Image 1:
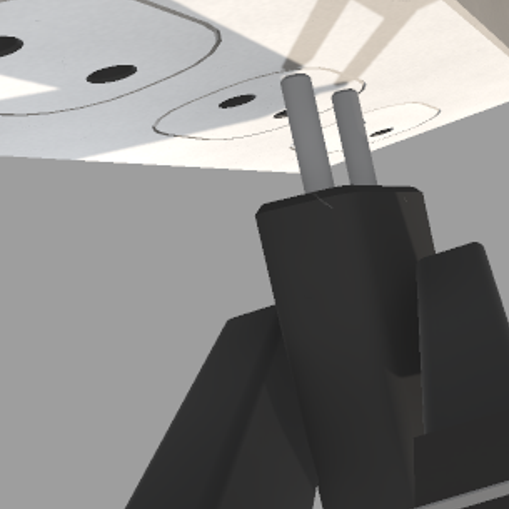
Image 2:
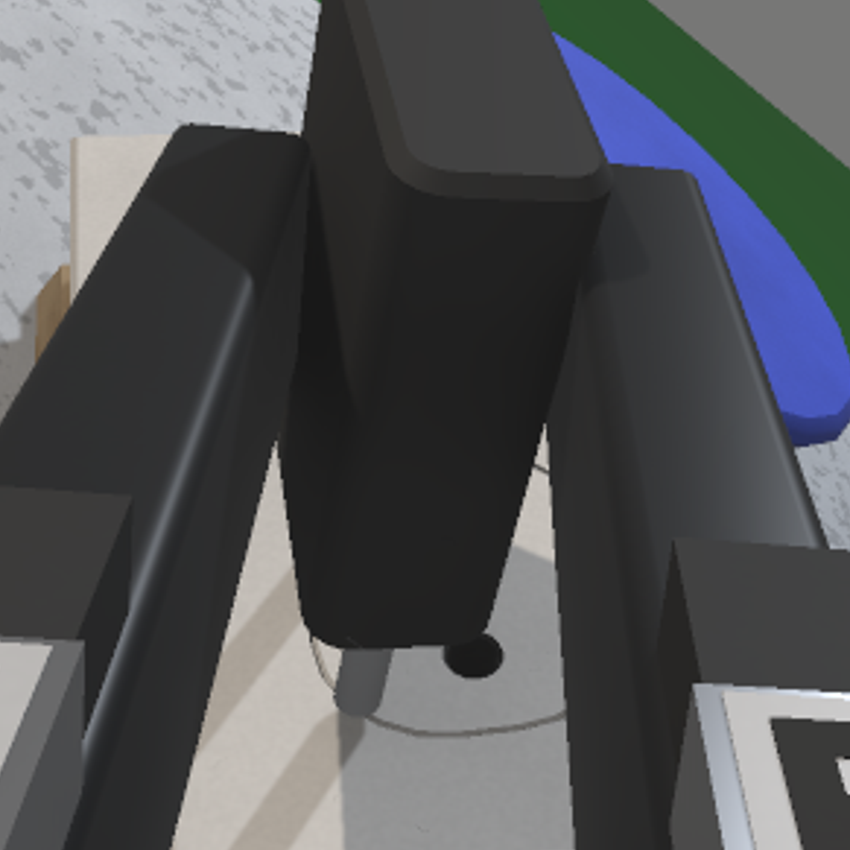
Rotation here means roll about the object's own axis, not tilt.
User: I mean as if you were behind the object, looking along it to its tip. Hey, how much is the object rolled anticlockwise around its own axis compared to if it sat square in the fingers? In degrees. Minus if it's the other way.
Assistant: 13
